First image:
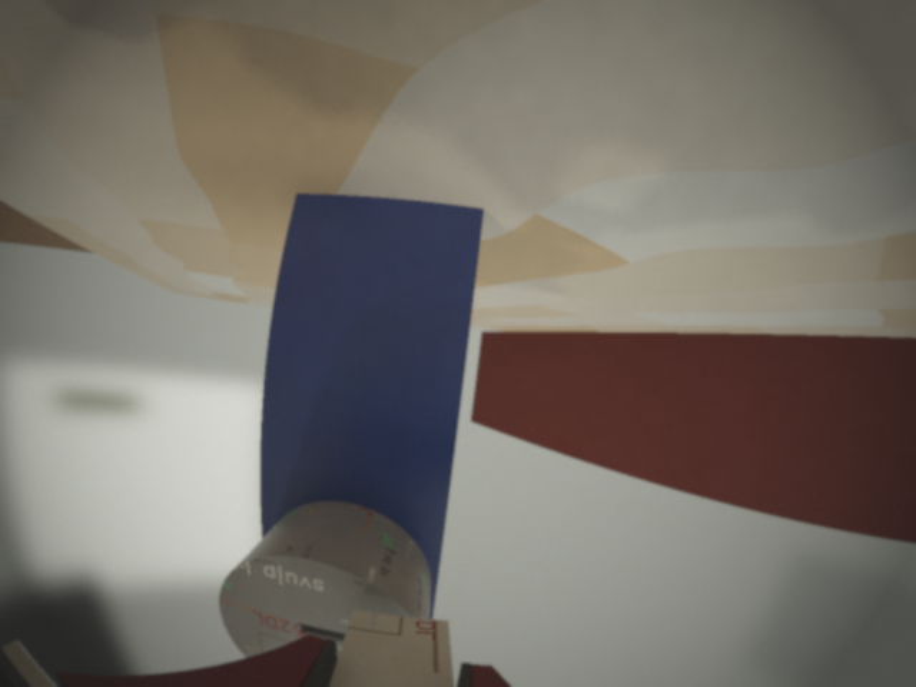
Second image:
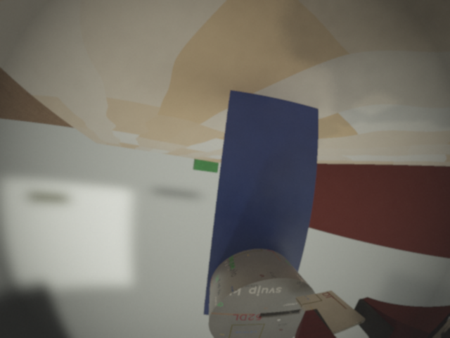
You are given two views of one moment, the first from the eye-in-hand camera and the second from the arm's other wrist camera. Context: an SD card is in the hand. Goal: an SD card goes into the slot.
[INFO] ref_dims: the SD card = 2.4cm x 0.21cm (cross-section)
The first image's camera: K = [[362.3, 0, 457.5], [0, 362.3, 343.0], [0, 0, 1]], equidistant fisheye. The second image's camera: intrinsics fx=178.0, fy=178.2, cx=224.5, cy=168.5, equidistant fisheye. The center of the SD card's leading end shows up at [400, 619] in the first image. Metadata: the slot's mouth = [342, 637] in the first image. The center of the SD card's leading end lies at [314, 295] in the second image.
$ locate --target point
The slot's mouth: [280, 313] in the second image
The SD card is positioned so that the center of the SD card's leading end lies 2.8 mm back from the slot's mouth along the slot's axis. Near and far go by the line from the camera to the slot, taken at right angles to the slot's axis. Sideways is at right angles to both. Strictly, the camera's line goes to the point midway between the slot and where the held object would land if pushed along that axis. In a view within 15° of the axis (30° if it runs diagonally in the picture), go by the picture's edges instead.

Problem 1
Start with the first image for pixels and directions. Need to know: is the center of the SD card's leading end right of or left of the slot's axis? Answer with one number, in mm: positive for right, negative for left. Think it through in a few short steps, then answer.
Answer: Leading end at [400, 619], slot at [342, 637]
Gap along the axis ≈ 2.8 mm
Pushed straight in, it lands at [401, 612]
Its miss has a component of 51.3 px right
Scale that way ≈ 3.76 px/mm
Offset = 51.3 / 3.76 = 13.6 mm
Final answer: 13.6

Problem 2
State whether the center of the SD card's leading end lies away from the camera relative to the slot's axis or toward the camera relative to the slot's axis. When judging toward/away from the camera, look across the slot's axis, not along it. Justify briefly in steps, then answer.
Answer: The first image: leading end at [400, 619], slot at [342, 637]
The second image: leading end at [314, 295], slot at [280, 313]
Let g be the gap along the axis, d the offset away from the first image's camera, and s the offset to the right in the first image
s ≈ 13.7 mm
In the first image it looks -9.8 mm out along the axis: 0.73 g + 0.68 d - 0.06 s = -9.8
In the second image it looks 20.9 mm across the axis (right is positive): -0.63 d + 0.78 s = 20.9
Solving: g = 2.8 mm, d = -16.2 mm
Final answer: toward
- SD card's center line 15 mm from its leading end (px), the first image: [396, 657]
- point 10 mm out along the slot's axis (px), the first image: [334, 661]
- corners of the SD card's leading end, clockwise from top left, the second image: [296, 296], [331, 290], [330, 293], [295, 299]
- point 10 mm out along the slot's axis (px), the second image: [286, 325]
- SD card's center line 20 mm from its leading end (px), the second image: [333, 314]
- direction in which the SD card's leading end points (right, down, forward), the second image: [-0.07, 0.07, 1.00]
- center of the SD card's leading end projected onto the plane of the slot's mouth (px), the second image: [312, 292]
